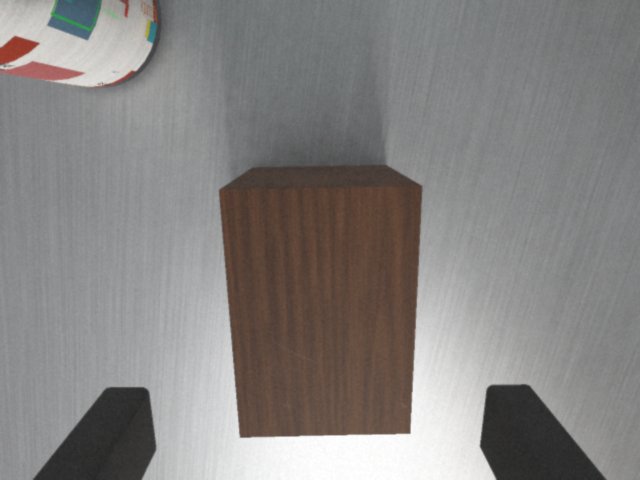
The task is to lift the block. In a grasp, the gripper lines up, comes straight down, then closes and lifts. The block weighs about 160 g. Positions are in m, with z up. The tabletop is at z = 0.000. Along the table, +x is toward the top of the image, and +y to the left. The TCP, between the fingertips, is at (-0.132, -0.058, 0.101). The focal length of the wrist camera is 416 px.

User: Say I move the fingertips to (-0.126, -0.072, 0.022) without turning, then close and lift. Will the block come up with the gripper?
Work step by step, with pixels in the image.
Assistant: Open fingertips: (266, 267) and (441, 266)
Their height above the table: 0.022 m
Way in: a finger hits the block at (247, 335).
Answer: No

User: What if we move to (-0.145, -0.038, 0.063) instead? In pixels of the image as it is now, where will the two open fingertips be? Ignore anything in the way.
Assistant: (138, 371) and (363, 369)

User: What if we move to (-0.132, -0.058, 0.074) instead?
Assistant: (191, 352) and (444, 350)
